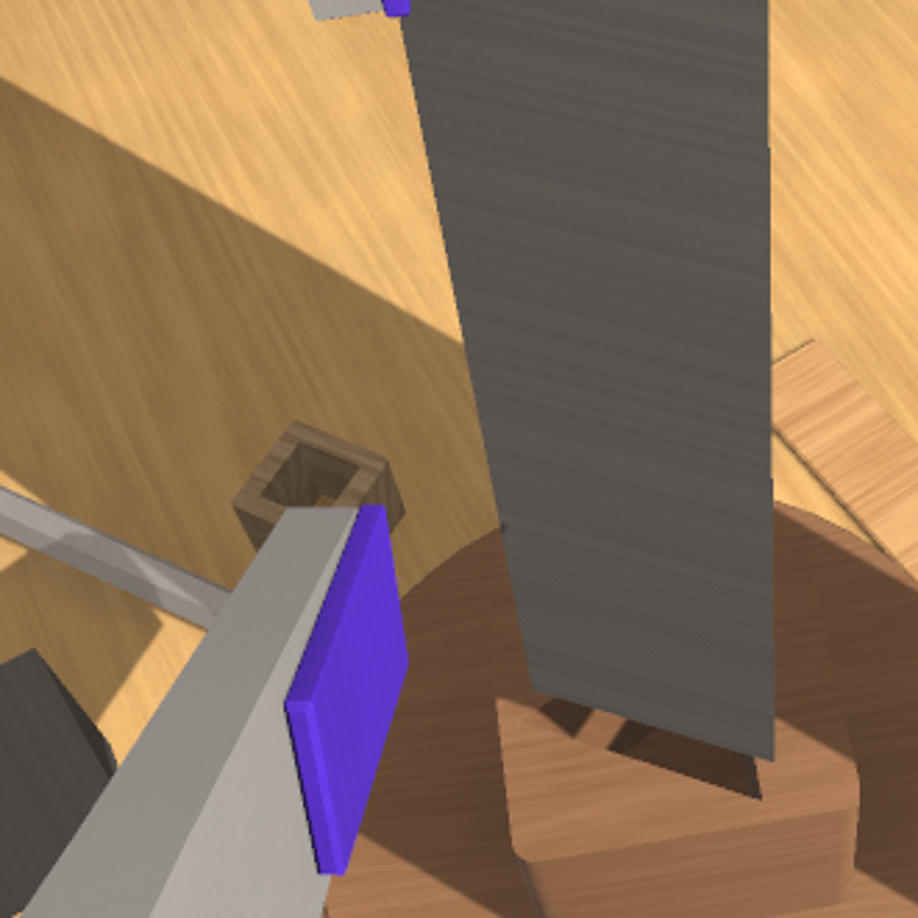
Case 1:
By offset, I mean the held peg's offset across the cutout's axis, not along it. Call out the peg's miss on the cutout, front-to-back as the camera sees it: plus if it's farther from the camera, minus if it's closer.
-3.6 mm
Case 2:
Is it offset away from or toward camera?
Toward
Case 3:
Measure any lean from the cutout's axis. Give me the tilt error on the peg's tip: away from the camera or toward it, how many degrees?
Toward the camera, 8°
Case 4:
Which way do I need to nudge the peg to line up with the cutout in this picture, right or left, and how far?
Left, 2.3 mm
